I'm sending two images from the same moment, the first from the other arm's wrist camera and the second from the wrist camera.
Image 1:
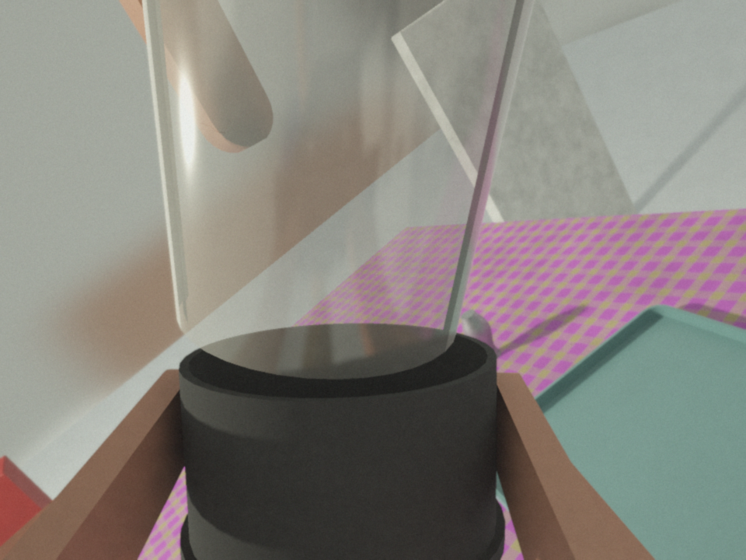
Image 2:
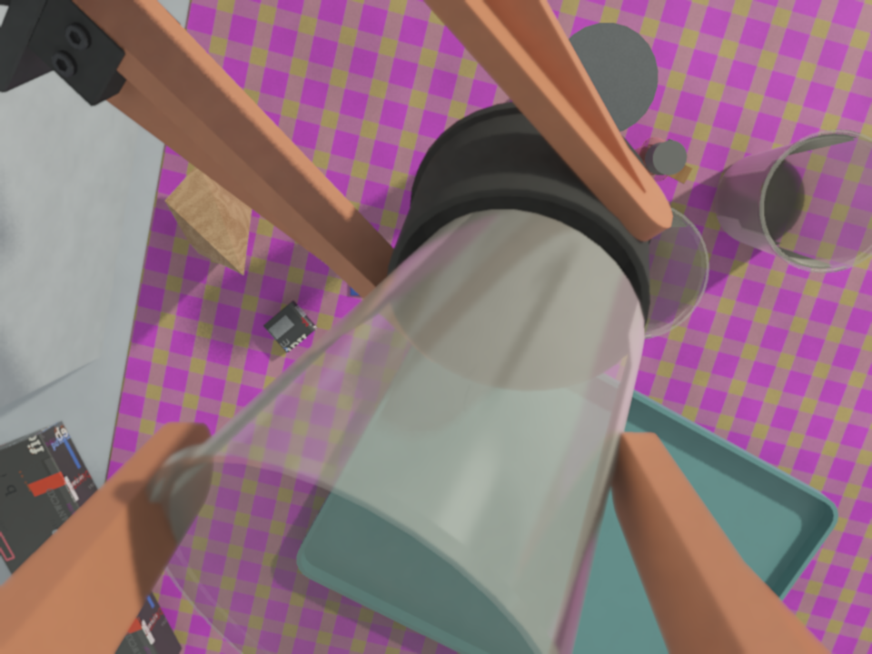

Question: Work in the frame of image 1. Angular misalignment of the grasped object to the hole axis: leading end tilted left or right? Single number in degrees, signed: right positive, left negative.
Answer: -5

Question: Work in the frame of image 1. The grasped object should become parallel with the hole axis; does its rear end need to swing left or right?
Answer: left

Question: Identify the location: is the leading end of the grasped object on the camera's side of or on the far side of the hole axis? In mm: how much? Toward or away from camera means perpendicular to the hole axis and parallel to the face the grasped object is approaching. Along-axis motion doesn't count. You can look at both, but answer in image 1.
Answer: far side, 0.3 mm

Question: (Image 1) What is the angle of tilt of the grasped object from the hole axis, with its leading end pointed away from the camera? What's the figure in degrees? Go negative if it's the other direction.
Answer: +13

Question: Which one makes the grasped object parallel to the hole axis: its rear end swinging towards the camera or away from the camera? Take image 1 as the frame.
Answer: away

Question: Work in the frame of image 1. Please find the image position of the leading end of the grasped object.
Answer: (320, 311)

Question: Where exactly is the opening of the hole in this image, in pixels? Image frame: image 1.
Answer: (339, 352)

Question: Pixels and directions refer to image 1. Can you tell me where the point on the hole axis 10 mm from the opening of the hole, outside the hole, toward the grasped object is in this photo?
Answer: (338, 294)

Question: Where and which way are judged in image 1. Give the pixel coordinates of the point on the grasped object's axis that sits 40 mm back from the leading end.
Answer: (336, 58)

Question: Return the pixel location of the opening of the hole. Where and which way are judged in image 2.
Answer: (514, 301)

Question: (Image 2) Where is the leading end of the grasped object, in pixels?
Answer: (521, 318)

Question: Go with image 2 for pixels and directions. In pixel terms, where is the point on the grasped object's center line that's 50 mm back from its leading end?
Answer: (402, 518)

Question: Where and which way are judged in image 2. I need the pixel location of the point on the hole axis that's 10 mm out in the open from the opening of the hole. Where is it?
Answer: (507, 335)

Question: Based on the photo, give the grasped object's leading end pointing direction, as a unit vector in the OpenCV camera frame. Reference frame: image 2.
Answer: [0.42, -0.58, 0.70]

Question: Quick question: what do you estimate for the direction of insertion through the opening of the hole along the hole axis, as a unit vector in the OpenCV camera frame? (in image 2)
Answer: [0.19, -0.68, 0.71]

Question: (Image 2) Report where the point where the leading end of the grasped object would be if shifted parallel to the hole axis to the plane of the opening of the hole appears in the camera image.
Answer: (525, 294)

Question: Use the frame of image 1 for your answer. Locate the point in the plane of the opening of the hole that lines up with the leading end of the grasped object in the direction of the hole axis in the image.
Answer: (321, 353)

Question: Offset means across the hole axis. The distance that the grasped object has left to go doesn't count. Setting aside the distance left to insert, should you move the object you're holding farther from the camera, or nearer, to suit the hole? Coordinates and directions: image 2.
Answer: Farther

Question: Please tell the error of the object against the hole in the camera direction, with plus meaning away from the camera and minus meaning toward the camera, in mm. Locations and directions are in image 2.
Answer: -2.4 mm
